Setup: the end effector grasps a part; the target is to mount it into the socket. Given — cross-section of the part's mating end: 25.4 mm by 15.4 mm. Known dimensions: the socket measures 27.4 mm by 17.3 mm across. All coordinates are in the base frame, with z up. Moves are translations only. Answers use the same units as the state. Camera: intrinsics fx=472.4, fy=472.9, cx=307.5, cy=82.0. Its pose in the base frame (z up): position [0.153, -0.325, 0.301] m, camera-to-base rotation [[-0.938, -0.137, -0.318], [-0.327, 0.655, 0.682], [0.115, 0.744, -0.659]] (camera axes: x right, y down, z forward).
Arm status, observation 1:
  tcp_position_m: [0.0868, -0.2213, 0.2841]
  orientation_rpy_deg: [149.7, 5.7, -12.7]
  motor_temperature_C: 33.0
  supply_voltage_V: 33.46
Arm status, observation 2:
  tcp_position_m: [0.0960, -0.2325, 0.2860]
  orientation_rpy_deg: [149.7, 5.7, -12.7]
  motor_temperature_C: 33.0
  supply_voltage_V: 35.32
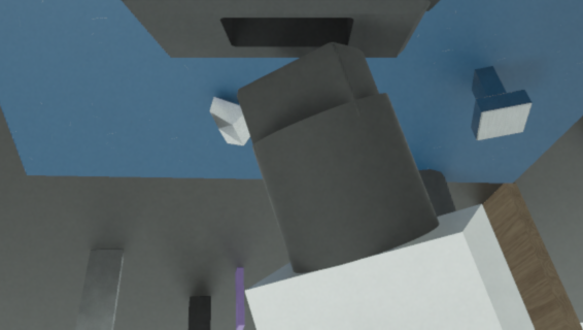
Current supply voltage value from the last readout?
35.32 V
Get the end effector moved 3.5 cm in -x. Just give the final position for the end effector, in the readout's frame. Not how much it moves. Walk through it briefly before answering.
Now at [0.0960, -0.2325, 0.2860]
Move by [-0.0350, 0.0000, 0.0000]
x: 0.0960 - 0.0350 = 0.0610
y: -0.2325 + 0.0000 = -0.2325
z: 0.2860 + 0.0000 = 0.2860
=> [0.0610, -0.2325, 0.2860]
